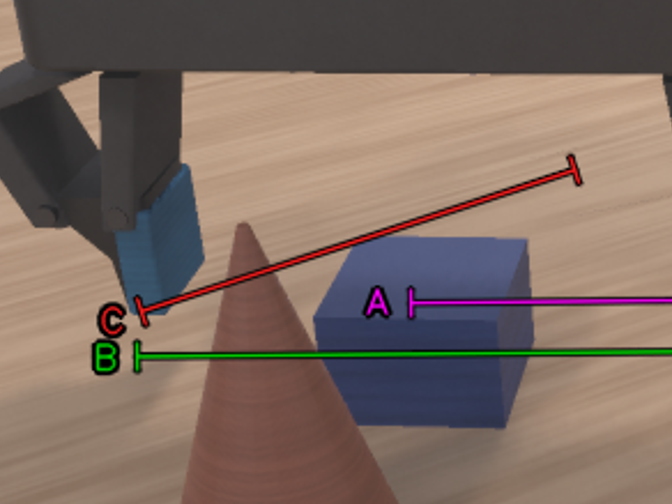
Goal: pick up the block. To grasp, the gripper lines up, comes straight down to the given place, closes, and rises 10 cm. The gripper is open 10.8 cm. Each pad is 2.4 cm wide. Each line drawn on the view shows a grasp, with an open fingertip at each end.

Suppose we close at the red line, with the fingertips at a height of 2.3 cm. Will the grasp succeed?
No
